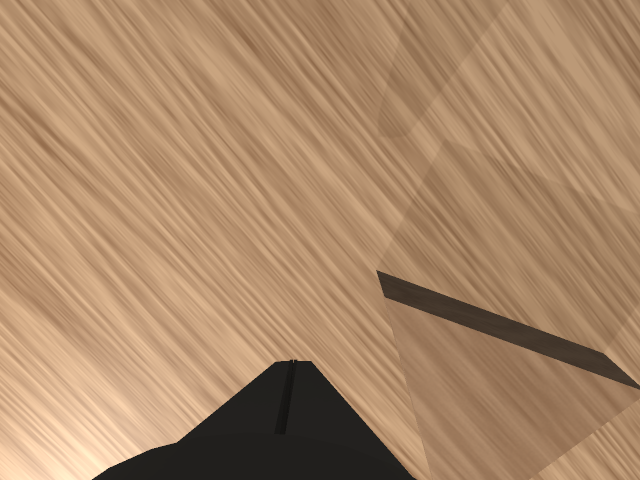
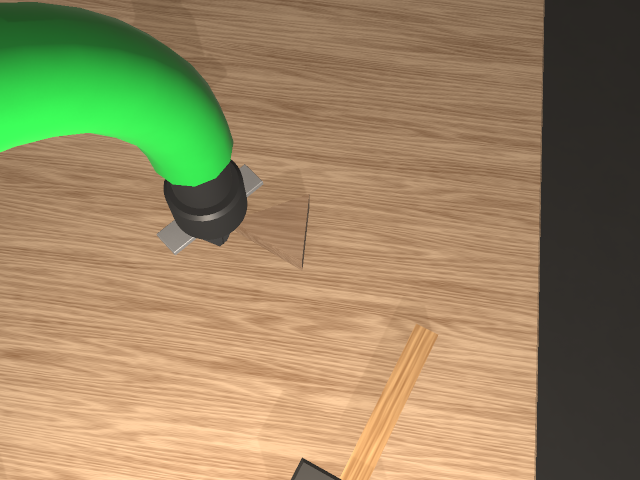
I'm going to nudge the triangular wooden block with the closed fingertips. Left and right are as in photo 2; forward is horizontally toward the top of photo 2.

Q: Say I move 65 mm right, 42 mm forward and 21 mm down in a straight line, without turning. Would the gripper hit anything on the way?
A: Yes
